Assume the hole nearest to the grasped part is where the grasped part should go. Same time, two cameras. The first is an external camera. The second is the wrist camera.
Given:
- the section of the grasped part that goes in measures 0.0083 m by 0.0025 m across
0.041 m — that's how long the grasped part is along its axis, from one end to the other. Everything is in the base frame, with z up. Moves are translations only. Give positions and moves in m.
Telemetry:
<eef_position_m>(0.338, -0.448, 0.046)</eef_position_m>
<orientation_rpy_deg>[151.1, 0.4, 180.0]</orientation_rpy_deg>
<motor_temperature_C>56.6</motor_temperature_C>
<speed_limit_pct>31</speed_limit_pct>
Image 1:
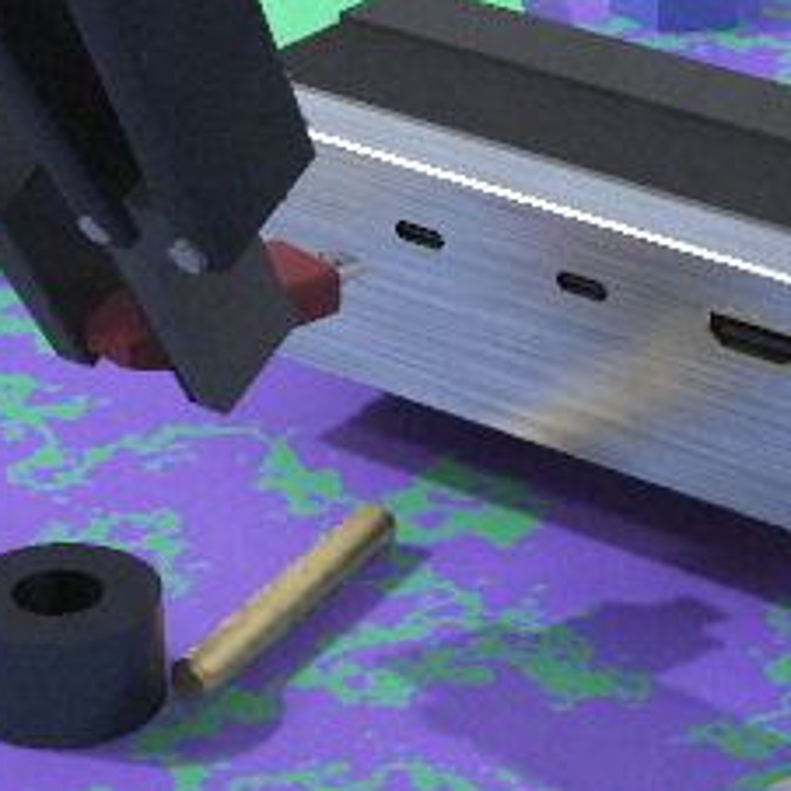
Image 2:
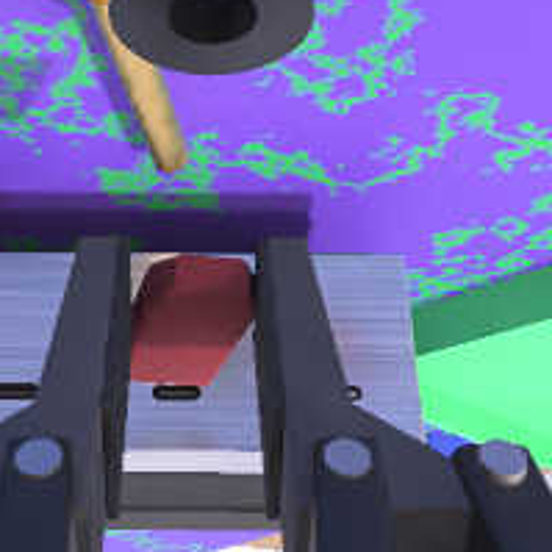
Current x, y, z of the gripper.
(0.338, -0.448, 0.046)
